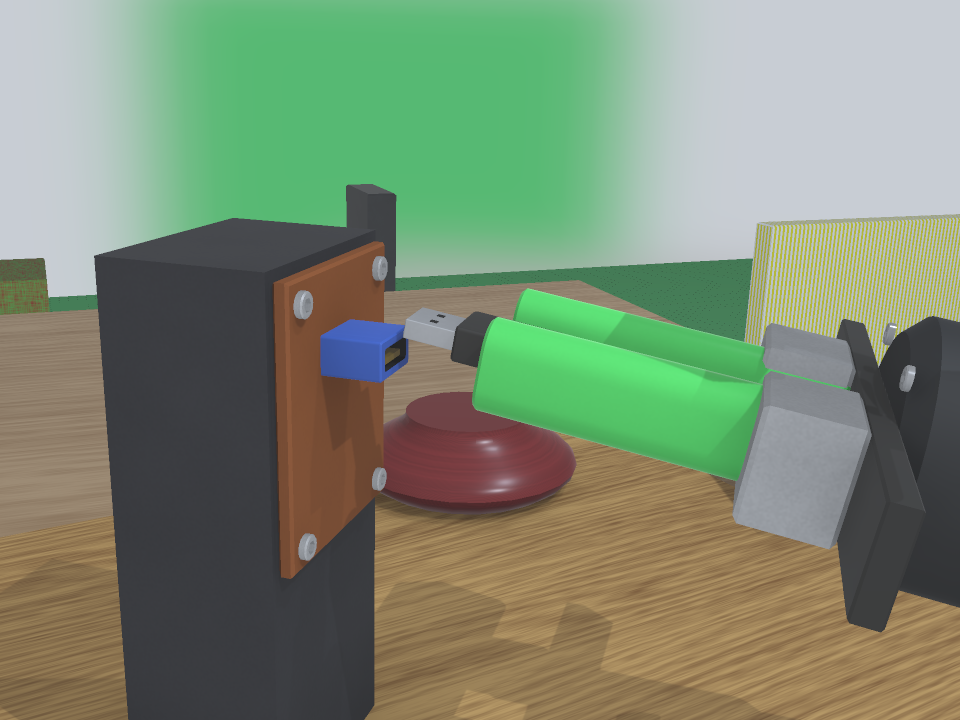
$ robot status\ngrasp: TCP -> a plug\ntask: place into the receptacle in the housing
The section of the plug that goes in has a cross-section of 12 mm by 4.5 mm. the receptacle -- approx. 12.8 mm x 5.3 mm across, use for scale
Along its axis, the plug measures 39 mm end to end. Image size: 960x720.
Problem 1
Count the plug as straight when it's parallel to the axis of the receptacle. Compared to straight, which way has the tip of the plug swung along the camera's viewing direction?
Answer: Toward the camera
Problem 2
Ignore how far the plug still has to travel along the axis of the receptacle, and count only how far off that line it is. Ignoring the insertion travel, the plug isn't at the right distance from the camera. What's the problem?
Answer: It's too far from the camera.
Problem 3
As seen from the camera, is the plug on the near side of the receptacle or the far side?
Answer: far
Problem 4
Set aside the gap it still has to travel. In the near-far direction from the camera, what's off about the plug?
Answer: It's too far from the camera.
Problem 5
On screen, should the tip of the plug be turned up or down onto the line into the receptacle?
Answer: down
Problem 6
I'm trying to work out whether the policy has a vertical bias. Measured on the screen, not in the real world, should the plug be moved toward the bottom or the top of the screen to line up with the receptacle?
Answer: Bottom
